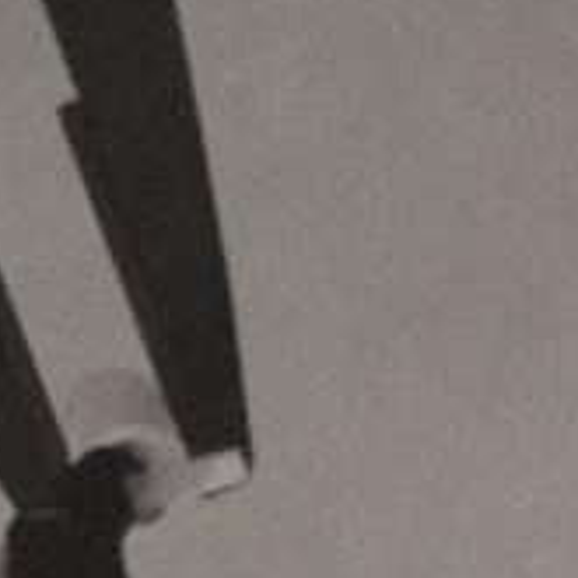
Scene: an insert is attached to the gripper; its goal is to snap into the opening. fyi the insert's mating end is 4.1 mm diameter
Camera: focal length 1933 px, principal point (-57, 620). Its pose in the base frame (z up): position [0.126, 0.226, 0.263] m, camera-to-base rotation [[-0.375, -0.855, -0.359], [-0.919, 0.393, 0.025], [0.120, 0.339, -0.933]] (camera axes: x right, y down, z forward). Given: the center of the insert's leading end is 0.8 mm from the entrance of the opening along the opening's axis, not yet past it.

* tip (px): (129, 462)
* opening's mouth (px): (141, 502)
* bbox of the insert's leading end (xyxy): [105, 439, 153, 485]
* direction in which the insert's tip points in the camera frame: [0.36, -0.39, 0.85]
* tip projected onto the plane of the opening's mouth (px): (128, 459)
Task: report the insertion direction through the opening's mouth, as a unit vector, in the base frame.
[-0.02, -0.12, -0.99]
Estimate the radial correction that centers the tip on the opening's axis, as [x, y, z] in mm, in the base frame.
[-3.9, 0.3, 0.1]
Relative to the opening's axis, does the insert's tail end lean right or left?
left
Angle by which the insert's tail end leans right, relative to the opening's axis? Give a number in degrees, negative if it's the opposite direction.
-21
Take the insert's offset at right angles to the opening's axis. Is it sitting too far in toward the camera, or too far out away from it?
Too far in toward the camera
